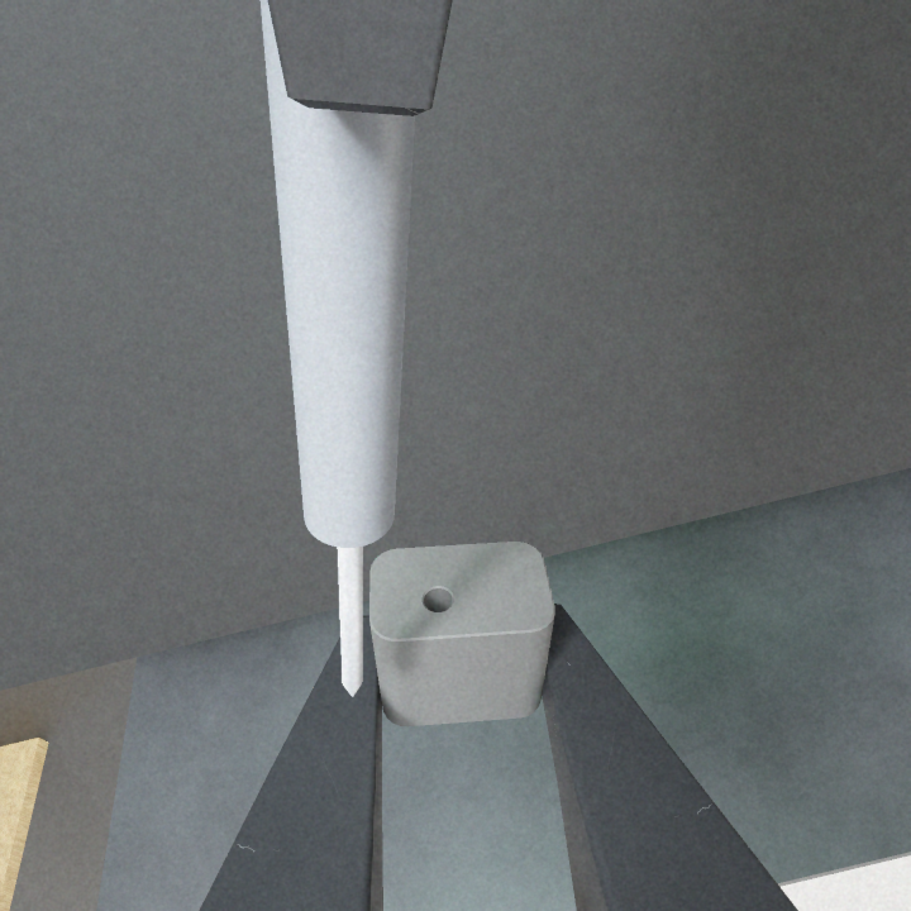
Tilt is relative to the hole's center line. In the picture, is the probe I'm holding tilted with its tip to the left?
Yes
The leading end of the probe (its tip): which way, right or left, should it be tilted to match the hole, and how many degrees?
Right, 5°
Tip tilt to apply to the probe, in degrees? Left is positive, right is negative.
-5°
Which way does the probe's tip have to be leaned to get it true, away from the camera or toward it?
Toward
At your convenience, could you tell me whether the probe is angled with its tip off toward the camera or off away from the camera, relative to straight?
Away
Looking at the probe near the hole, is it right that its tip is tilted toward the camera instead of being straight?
No
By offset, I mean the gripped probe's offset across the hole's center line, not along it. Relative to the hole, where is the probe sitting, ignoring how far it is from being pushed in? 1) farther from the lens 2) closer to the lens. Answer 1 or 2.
2
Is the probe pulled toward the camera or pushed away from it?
pulled
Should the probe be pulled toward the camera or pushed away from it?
pushed
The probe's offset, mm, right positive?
-13.5 mm
